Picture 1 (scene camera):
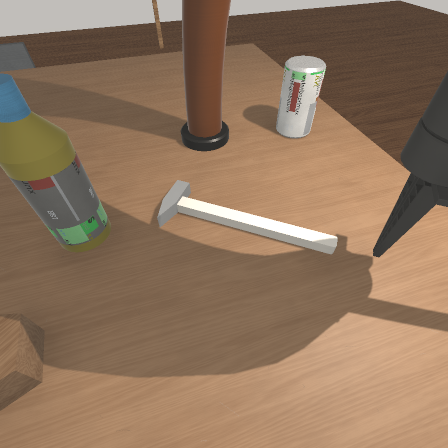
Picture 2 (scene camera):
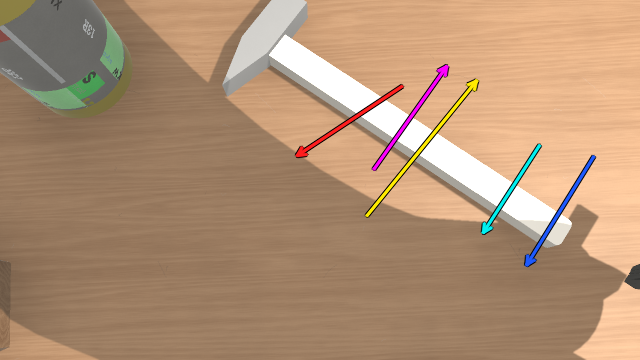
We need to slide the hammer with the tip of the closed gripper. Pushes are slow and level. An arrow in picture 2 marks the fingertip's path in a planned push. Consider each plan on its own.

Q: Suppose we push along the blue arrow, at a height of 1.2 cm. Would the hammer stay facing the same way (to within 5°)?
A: No.

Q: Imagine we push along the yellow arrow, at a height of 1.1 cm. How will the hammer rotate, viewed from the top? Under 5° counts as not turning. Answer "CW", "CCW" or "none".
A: CCW

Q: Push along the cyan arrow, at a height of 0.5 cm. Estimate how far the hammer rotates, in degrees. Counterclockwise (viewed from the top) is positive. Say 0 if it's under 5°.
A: -13

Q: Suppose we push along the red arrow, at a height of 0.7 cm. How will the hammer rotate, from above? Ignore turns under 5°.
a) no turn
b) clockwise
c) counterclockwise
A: b
